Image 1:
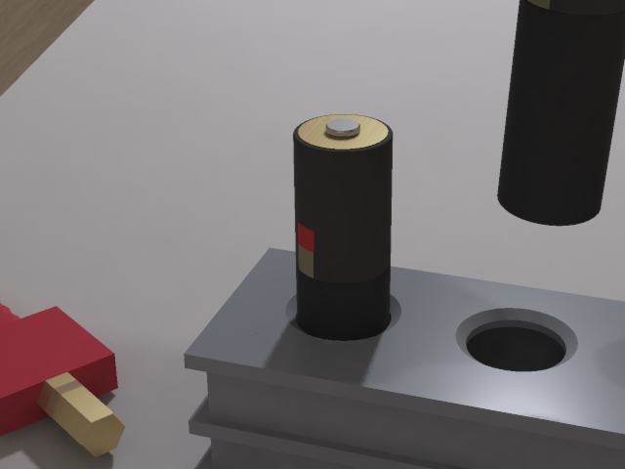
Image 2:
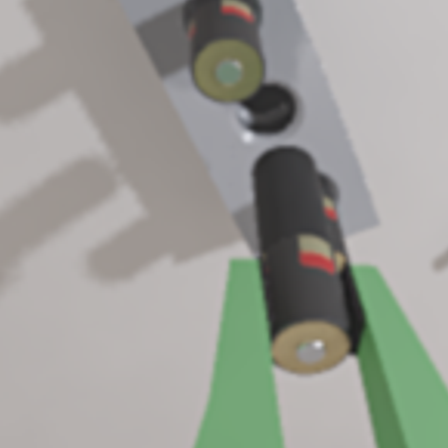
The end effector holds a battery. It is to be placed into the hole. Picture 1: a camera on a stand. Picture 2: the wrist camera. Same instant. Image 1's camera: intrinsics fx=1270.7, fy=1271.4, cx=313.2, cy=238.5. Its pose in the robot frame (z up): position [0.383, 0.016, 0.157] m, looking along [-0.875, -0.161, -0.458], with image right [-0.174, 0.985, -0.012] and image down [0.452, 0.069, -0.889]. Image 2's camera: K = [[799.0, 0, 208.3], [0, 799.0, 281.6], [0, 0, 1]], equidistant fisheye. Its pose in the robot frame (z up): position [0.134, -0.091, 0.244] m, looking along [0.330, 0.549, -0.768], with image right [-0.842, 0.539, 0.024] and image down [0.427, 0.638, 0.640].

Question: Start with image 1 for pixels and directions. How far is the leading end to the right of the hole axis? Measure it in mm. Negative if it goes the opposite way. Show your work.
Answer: Leading end at (548, 202), hole at (516, 338)
Gap along the axis ≈ 28.6 mm
Pushed straight in, it lands at (537, 339)
Its miss has a component of 21.3 px to the right
Scale that way ≈ 5.39 px/mm
Offset = 21.3 / 5.39 = 4.0 mm
Answer: 4.0

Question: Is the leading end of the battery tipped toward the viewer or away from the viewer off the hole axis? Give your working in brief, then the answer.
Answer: Leading end at (548, 202)
30 mm back along its center line: (570, 43)
If it were straight, that would be at (561, 40)
The difference has a component of 2.2 px toward the viewer
At about 1.9 px/mm, that's 2.2 / 1.9 = 1.2 mm
Its tail end leans asin(1.2 / 30) = 2° that way, so its leading end points away from the viewer
Answer: Away

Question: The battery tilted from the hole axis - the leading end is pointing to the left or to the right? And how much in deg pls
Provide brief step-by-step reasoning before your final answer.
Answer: Leading end at (548, 202)
30 mm back along its center line: (570, 43)
If it were straight, that would be at (561, 40)
The difference has a component of 8.9 px to the right
At about 6.1 px/mm, that's 8.9 / 6.1 = 1.5 mm
Its tail end leans asin(1.5 / 30) = 3° that way, so its leading end points to the left
Answer: 3° left
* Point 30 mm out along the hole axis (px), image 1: (526, 194)
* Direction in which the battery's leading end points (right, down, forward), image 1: [-0.03, 0.87, 0.50]
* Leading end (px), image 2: (284, 171)
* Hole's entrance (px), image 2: (266, 112)
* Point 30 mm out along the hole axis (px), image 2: (276, 164)
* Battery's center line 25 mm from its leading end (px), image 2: (293, 229)
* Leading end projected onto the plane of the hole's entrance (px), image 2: (274, 122)

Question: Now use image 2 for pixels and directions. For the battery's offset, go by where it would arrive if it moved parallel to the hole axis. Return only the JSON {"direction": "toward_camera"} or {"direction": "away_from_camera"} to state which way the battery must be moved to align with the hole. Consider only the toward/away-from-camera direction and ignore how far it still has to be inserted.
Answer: {"direction": "toward_camera"}

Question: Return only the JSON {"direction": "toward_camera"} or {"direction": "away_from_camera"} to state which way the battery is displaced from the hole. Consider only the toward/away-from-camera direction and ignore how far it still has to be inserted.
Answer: {"direction": "away_from_camera"}
